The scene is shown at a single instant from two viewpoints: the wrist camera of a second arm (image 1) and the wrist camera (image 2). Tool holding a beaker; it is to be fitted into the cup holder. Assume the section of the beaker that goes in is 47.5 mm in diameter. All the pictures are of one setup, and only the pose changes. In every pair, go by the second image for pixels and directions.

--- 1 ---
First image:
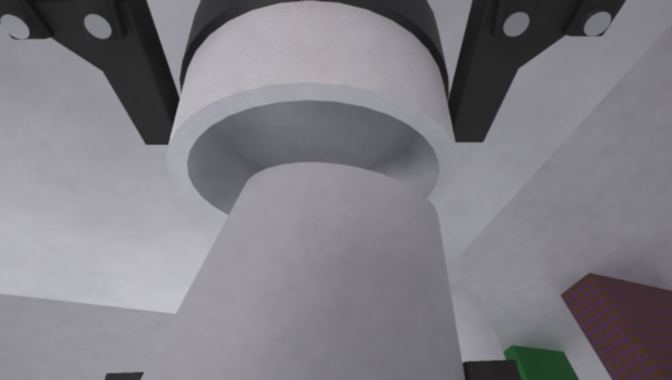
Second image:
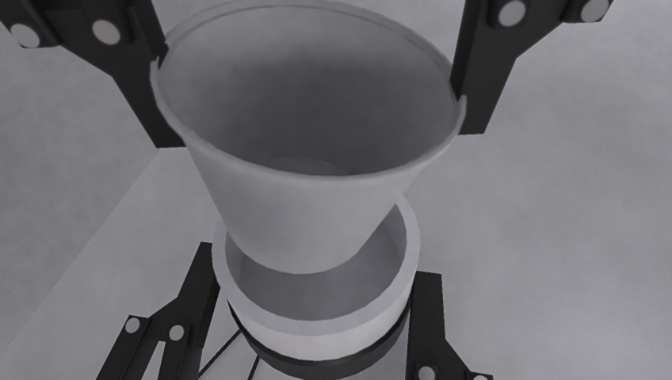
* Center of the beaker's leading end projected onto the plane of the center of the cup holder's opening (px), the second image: x=302, y=218
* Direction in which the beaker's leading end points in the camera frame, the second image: [-0.14, 0.64, 0.75]

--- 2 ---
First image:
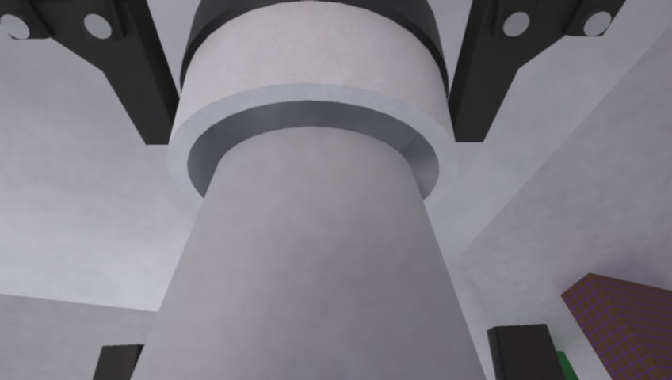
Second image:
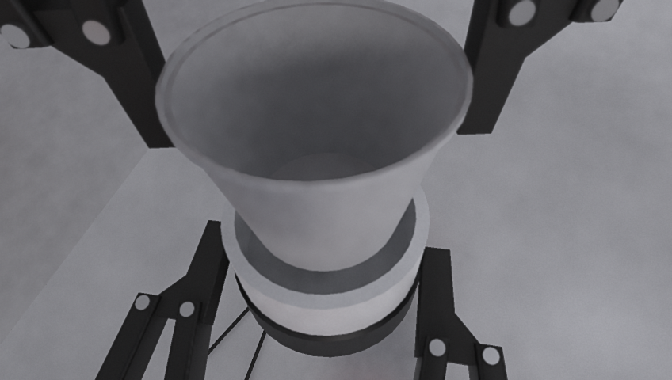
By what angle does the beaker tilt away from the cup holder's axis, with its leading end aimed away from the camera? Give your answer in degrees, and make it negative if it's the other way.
0
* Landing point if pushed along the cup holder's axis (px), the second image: x=325, y=205
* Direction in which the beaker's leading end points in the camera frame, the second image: [0.03, 0.62, 0.78]

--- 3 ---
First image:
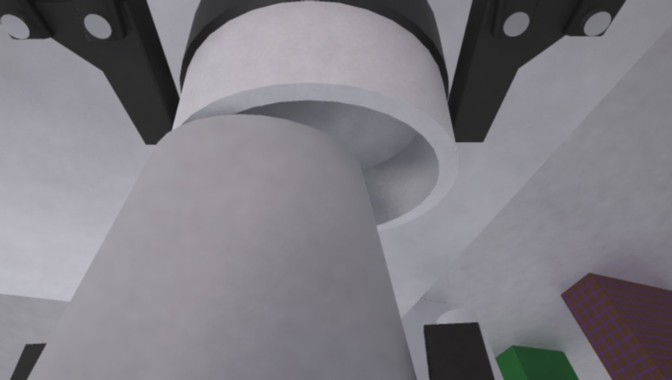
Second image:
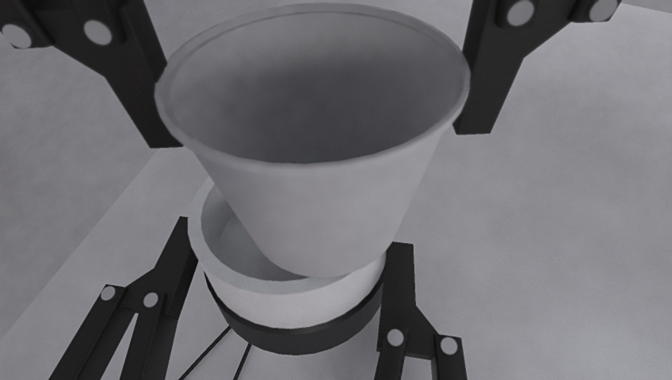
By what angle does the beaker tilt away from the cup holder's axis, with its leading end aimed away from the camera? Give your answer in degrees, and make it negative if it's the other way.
0
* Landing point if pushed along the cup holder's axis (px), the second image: x=324, y=214
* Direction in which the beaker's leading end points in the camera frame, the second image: [0.03, 0.68, 0.73]

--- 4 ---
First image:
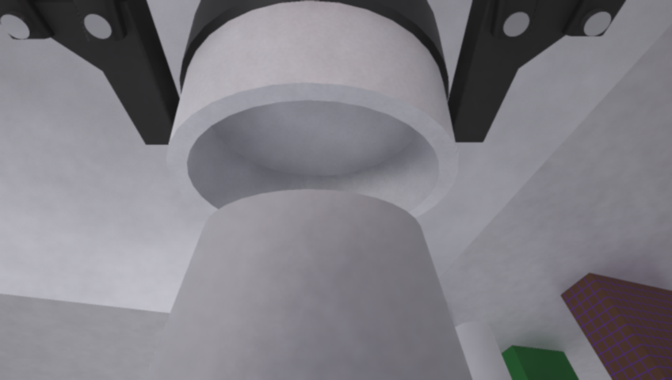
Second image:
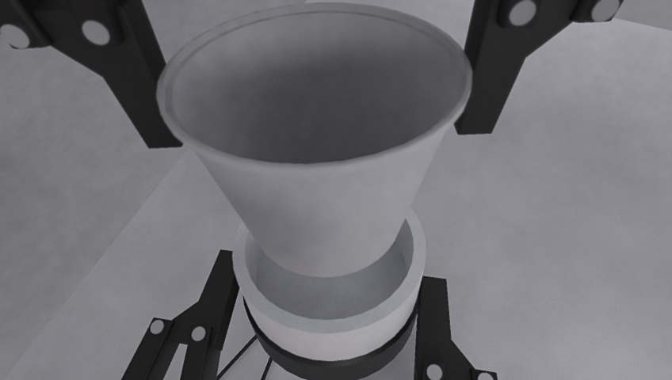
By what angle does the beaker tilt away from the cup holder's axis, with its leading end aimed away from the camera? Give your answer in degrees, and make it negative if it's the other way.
0
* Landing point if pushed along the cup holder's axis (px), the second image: x=328, y=239
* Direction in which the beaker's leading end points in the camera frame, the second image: [0.04, 0.68, 0.73]
